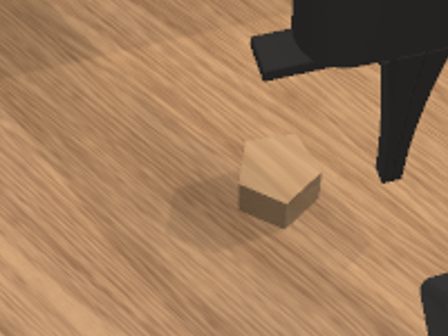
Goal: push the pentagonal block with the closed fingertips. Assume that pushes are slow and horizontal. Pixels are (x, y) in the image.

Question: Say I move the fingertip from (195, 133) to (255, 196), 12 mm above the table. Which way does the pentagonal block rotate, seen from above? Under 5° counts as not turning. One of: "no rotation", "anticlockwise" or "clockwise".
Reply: anticlockwise
